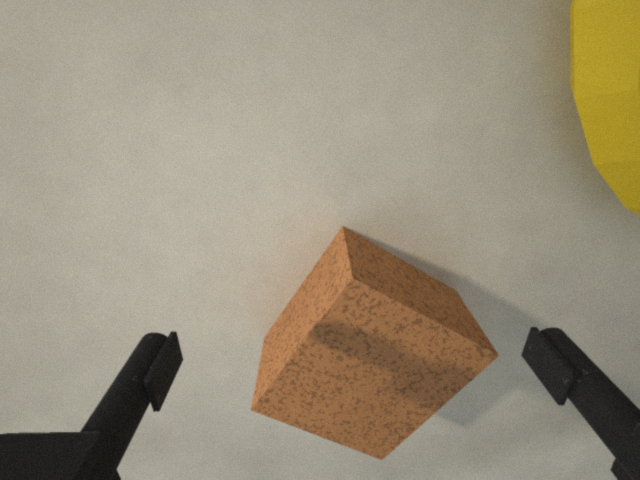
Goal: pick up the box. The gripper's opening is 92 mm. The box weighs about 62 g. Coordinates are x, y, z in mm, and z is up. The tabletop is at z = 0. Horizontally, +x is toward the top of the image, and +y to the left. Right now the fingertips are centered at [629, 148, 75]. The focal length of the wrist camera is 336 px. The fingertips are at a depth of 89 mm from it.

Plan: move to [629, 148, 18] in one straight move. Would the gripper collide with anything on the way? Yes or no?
No
